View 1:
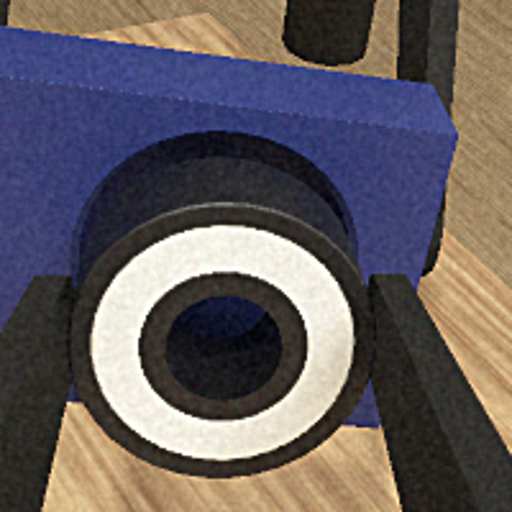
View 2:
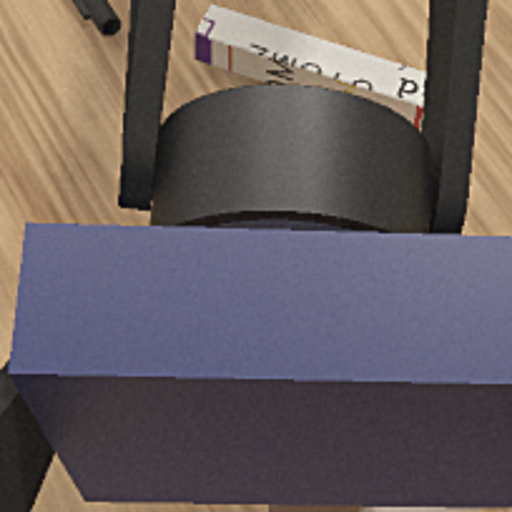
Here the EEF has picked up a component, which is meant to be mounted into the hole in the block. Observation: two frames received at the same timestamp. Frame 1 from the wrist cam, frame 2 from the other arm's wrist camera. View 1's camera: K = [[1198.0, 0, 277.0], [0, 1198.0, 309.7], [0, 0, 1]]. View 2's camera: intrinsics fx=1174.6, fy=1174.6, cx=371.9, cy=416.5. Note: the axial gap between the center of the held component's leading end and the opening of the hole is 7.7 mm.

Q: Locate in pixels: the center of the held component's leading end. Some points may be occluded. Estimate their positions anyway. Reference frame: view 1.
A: (218, 291)
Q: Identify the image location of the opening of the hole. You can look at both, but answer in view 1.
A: (215, 264)
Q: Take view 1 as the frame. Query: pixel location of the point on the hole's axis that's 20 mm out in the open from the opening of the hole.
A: (222, 339)
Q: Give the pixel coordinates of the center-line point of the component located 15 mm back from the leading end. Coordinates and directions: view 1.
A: (223, 339)
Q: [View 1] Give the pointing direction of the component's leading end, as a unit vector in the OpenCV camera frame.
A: [-0.08, -0.43, 0.90]
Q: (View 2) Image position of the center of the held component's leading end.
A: (289, 267)
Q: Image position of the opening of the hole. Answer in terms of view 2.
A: (288, 318)
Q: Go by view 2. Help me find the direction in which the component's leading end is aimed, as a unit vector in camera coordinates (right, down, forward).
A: [-0.03, 0.97, -0.24]
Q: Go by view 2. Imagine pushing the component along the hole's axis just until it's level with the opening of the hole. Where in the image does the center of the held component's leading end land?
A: (288, 317)
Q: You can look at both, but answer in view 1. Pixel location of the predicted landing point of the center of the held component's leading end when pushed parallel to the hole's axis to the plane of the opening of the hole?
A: (216, 264)
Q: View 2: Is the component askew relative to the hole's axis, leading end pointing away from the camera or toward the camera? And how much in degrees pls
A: Away, 6°
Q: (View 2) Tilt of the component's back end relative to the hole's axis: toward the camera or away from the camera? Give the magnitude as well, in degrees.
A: Toward, 6°
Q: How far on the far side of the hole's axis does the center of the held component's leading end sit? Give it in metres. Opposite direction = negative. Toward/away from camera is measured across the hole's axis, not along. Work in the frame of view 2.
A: 0.0000
